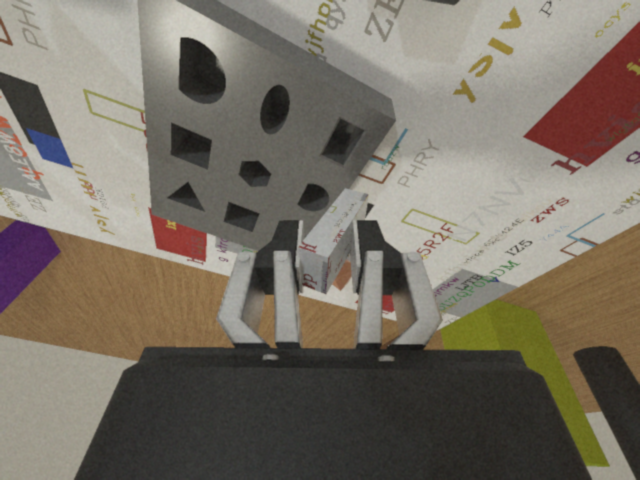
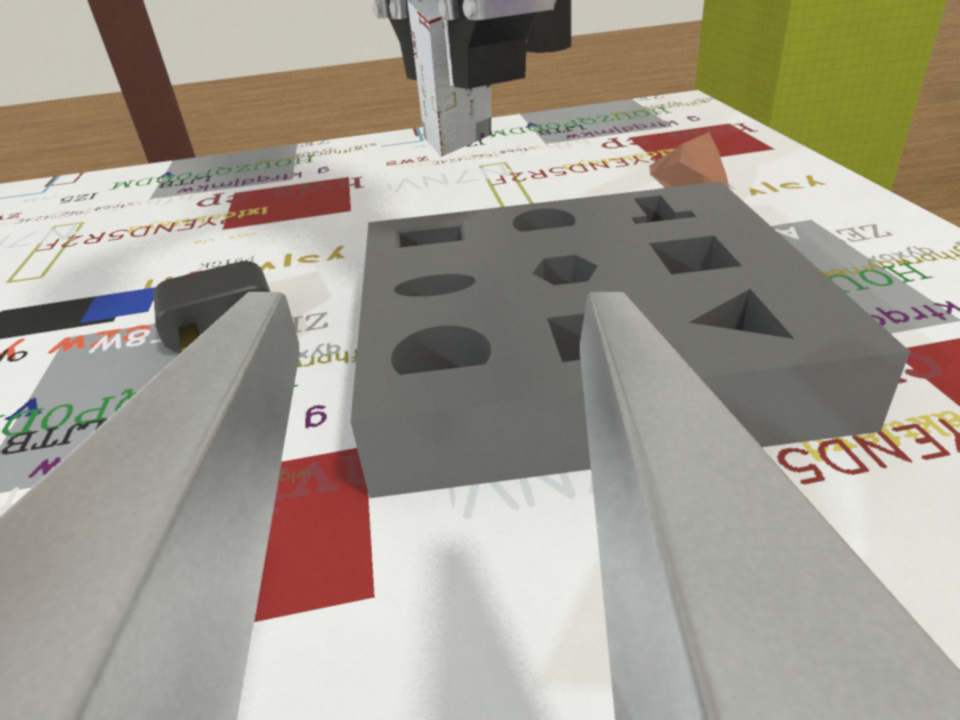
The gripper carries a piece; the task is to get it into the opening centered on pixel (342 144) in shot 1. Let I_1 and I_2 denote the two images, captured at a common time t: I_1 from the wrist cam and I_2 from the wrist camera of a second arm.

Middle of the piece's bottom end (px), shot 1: (354, 209)
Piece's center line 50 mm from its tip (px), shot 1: (314, 269)
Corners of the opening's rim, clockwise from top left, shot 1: (340, 119), (364, 131), (343, 166), (321, 155)
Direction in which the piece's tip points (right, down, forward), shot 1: [0.42, -0.58, 0.70]
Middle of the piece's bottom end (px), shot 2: (457, 136)
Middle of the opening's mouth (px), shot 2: (430, 234)
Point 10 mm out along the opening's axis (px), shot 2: (426, 210)
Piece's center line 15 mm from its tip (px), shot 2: (455, 102)
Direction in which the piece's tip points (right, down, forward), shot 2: [0.03, 0.55, 0.83]
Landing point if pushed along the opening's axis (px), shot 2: (465, 212)
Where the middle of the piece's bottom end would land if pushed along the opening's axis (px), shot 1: (355, 176)
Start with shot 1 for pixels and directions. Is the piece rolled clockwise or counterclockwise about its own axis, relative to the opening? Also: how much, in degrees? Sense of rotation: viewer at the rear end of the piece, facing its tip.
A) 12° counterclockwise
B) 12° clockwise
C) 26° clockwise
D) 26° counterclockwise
D
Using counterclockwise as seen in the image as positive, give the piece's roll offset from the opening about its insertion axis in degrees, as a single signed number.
26
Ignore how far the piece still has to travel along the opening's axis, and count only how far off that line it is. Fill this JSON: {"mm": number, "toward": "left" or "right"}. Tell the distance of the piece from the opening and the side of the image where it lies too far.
{"mm": 9, "toward": "right"}
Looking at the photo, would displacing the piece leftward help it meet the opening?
Yes
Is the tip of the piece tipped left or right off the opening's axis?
Right
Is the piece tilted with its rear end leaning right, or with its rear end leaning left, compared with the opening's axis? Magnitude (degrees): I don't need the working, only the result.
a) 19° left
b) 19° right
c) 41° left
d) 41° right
a
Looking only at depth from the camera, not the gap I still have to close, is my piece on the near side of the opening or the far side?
It's on the far side.
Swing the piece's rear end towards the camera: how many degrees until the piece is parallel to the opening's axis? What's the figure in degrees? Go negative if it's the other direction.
-9
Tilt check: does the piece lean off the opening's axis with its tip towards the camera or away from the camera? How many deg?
Away, 9°
